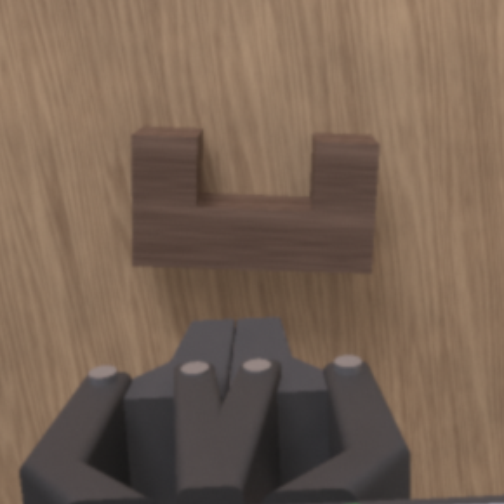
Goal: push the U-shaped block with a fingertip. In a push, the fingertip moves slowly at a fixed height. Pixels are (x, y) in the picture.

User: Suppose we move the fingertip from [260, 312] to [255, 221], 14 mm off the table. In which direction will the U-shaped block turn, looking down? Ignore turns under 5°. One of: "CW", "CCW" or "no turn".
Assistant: no turn
